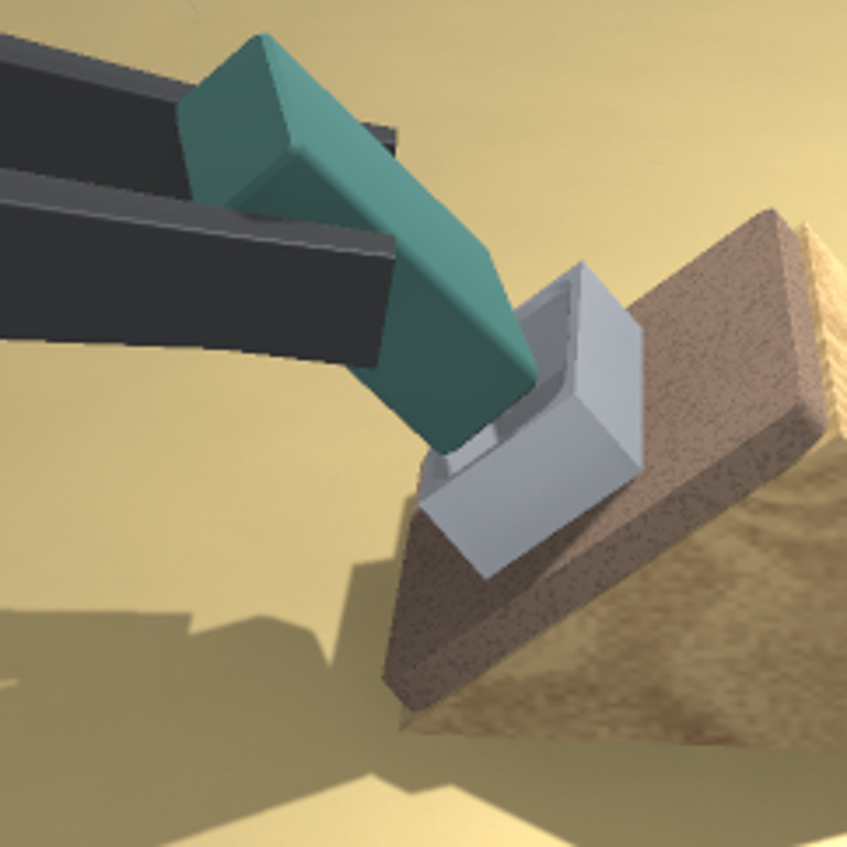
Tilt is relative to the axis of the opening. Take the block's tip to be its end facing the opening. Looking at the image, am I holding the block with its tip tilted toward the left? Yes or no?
No
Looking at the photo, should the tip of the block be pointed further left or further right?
It should be pointed further left.
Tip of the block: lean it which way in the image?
Left
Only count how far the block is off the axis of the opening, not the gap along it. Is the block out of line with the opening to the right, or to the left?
left
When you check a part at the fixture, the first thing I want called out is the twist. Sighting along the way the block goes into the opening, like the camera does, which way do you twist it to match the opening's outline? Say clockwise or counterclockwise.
clockwise
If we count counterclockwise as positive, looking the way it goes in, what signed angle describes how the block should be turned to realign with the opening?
-6°
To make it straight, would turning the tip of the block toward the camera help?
Yes
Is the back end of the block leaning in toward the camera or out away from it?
toward
